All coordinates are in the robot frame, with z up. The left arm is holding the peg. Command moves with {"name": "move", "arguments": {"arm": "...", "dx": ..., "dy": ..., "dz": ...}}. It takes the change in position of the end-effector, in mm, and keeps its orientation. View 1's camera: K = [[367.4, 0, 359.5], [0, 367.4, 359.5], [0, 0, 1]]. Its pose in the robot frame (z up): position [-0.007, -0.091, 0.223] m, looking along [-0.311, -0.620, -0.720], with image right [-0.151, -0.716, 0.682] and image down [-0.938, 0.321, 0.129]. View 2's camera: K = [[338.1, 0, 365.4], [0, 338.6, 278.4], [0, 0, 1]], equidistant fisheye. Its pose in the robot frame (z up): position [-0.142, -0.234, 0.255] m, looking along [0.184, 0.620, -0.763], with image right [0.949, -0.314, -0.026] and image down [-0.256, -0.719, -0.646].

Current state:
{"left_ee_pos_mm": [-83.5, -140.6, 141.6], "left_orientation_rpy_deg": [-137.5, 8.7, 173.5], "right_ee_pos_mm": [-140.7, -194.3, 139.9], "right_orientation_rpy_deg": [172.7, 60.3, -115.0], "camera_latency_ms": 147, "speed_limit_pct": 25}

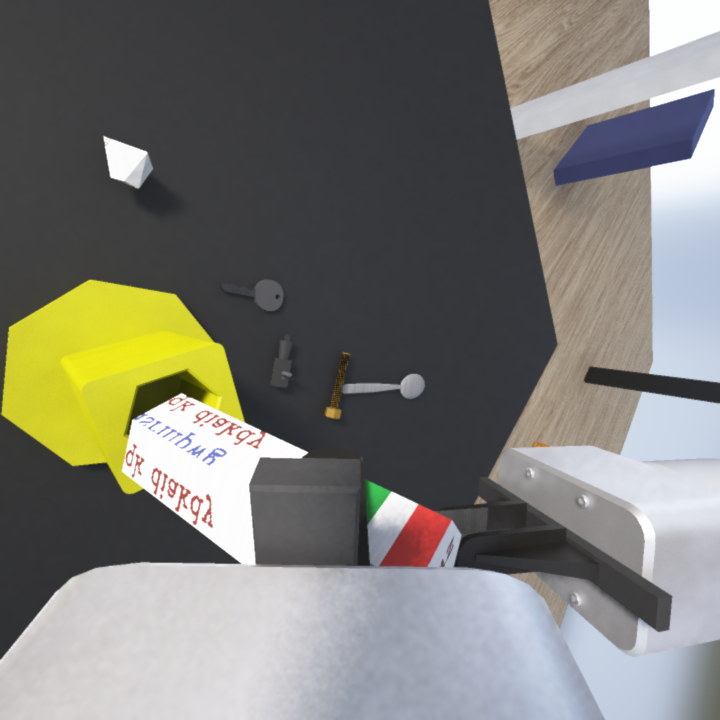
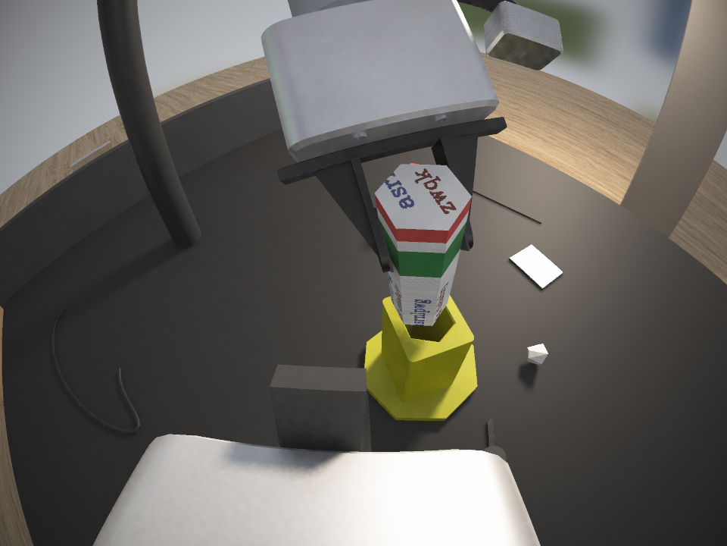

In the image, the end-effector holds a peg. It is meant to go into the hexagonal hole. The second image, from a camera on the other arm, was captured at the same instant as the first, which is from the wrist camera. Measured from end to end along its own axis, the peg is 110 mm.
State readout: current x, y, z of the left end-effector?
[-83.5, -140.6, 141.6]
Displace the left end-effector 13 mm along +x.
{"name": "move", "arguments": {"arm": "left", "dx": 13.0, "dy": 0.0, "dz": 0.0}}
